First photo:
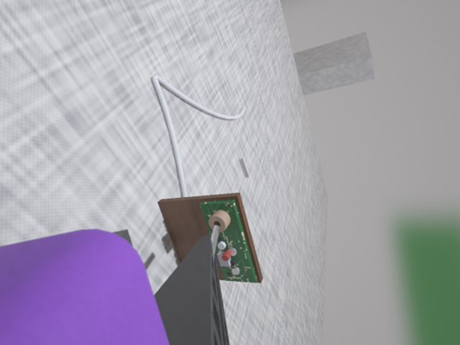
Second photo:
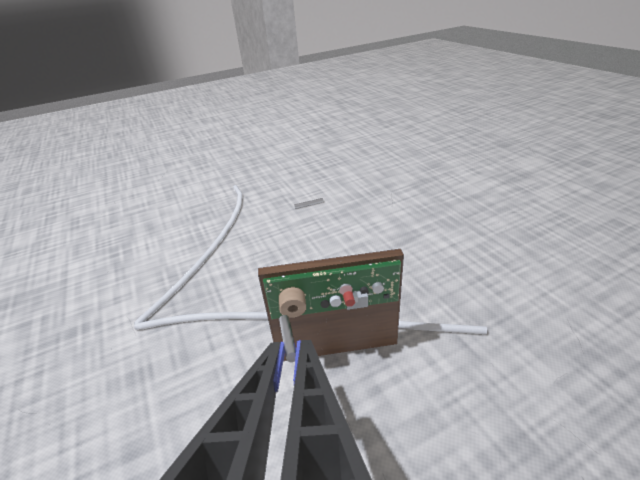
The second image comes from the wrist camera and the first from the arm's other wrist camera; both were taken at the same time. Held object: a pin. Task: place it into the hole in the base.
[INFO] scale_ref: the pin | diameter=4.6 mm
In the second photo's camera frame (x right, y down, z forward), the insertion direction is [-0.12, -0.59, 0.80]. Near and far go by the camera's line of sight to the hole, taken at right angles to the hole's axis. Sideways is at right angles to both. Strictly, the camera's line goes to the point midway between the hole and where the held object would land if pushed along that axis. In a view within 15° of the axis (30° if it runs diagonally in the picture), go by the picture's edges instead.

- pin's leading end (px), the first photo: (216, 228)
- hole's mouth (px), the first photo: (217, 224)
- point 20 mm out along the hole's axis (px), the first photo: (203, 240)
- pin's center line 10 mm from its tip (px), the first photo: (214, 237)
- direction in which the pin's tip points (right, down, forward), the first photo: [0.09, -0.40, 0.91]
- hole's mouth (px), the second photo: (292, 308)
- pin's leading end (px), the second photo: (284, 319)
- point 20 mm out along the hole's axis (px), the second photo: (295, 340)
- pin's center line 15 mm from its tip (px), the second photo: (288, 337)
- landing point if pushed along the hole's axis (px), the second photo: (283, 300)
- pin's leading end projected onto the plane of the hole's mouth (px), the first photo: (223, 218)

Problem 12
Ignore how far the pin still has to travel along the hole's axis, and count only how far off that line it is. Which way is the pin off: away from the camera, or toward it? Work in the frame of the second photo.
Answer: toward

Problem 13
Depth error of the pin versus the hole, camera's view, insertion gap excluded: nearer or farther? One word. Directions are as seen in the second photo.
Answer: nearer

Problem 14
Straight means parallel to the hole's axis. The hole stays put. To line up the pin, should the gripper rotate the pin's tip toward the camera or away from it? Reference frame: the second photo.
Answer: Rotate the tip 17° toward the camera.

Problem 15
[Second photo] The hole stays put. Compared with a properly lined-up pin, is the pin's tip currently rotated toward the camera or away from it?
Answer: The tip is rotated 17° away from the camera.

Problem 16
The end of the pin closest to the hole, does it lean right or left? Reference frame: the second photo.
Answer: It leans left.

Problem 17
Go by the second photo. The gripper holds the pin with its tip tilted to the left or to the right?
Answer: The tip is tilted to the left.
